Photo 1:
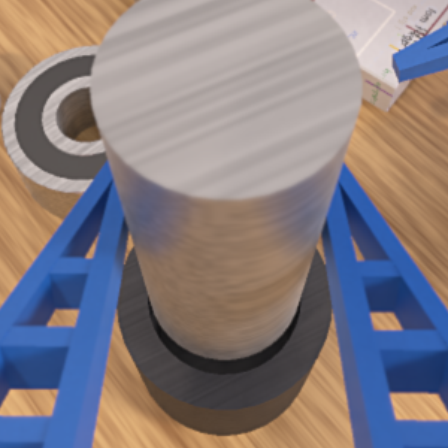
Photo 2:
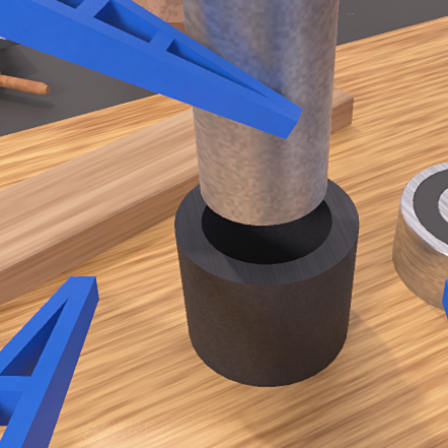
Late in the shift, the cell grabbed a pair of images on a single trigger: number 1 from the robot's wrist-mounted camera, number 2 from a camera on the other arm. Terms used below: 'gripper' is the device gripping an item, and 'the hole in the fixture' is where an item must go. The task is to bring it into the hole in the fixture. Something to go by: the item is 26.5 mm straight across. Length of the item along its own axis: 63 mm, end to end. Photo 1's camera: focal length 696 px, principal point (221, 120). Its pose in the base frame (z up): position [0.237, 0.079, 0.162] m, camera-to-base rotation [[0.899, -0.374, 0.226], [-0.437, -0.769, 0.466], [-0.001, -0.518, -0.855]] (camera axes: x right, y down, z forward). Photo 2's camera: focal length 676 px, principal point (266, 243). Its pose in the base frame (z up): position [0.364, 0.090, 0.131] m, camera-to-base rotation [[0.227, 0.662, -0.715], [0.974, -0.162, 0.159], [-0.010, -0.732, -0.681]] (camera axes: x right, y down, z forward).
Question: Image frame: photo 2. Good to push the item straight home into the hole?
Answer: Yes. It's lined up and straight, so push it straight in.
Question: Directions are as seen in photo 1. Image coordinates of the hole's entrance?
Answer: (224, 294)
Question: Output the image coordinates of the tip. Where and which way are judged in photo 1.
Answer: (224, 281)
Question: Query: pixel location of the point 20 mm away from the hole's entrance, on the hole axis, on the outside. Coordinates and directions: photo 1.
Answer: (224, 257)
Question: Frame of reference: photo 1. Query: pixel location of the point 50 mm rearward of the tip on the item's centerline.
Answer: (225, 140)
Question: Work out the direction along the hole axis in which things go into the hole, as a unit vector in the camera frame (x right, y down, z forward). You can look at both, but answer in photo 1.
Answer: [0.00, 0.52, 0.86]
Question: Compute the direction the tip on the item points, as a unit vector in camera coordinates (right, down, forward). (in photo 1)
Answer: [0.00, 0.52, 0.86]
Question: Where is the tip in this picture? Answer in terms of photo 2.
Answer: (263, 183)
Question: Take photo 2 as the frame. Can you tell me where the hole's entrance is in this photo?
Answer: (266, 218)
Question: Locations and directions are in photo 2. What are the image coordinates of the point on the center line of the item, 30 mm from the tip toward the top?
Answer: (261, 50)
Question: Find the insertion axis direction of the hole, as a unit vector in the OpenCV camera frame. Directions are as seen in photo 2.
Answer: [0.01, 0.73, 0.68]
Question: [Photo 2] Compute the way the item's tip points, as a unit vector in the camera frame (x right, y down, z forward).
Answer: [0.01, 0.73, 0.68]
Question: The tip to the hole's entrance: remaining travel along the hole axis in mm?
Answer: 9.5 mm
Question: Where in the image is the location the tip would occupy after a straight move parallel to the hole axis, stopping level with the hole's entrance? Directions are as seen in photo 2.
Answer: (264, 218)
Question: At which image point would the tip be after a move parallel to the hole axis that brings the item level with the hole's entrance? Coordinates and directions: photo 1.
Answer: (224, 297)
